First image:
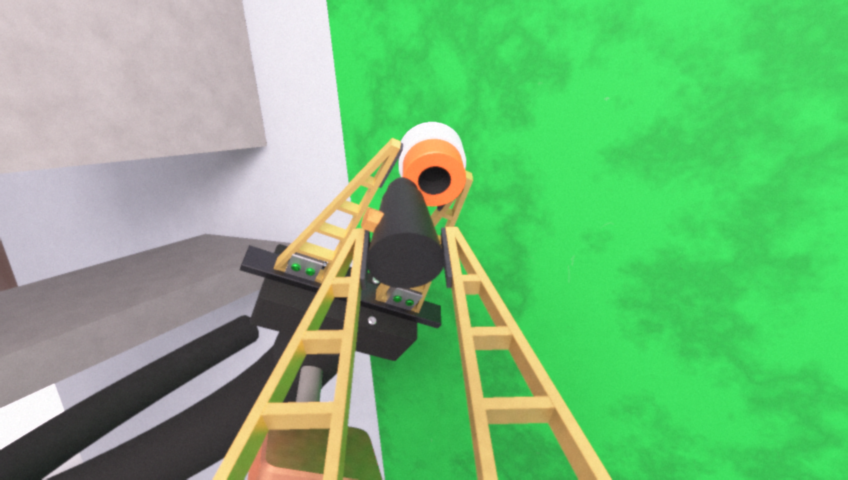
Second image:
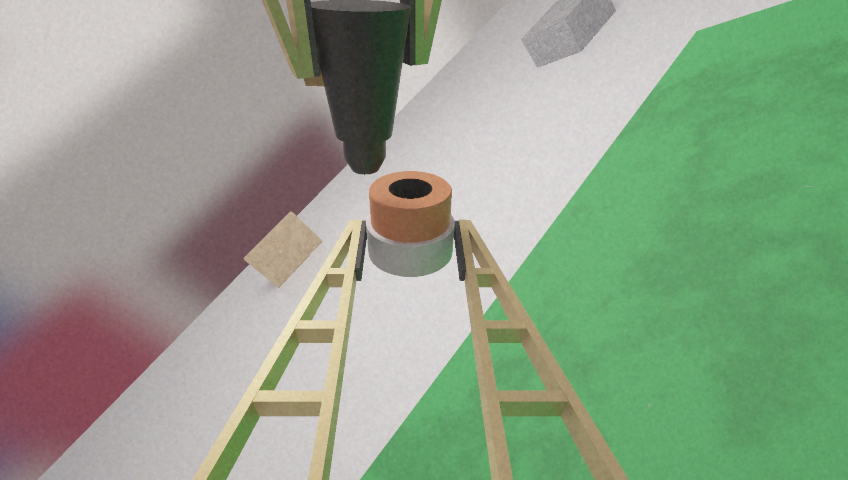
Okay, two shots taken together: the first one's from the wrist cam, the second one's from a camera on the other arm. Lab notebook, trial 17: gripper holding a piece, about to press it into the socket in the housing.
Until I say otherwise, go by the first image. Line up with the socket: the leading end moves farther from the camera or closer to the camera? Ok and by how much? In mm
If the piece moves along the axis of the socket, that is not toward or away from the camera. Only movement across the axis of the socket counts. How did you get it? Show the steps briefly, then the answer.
The first image: leading end at [402, 185], socket at [434, 180]
The second image: leading end at [365, 168], socket at [410, 188]
Let g be the gap along the axis, d the offset away from the first image's camera, and s the offset to the right in the first image
s ≈ -12.8 mm
In the first image it looks 0.0 mm out along the axis: 0.53 g + 0.84 d + 0.06 s = 0.0
In the second image it looks 5.7 mm out along the axis: 0.89 g - 0.39 d + 0.24 s = 5.7
Solving: g = 8.0 mm, d = -4.2 mm
=> 4.2 mm farther
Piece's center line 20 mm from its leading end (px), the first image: [403, 218]
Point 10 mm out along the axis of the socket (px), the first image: [436, 194]
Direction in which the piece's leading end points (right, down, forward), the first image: [-0.04, -0.66, 0.75]
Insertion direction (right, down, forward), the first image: [-0.03, -0.64, 0.77]
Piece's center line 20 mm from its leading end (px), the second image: [362, 98]
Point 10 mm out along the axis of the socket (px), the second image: [410, 157]
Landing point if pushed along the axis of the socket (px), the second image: [367, 193]
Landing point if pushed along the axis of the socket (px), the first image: [401, 174]

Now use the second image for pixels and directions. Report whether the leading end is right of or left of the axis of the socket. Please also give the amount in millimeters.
13.3 mm left

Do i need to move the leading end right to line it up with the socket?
Yes
